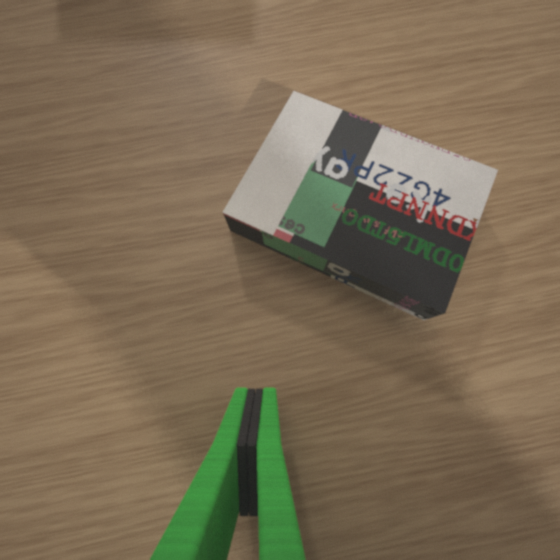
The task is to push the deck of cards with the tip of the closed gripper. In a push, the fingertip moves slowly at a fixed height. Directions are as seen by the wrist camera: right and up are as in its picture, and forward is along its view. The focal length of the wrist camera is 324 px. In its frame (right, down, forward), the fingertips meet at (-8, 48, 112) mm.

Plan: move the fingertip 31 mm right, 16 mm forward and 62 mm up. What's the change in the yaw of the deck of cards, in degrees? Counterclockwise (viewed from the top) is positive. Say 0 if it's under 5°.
0

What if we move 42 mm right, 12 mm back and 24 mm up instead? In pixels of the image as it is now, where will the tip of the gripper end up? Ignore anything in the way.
(390, 357)

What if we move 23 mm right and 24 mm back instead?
(335, 454)

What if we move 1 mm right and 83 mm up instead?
(260, 178)

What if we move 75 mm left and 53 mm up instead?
(41, 264)
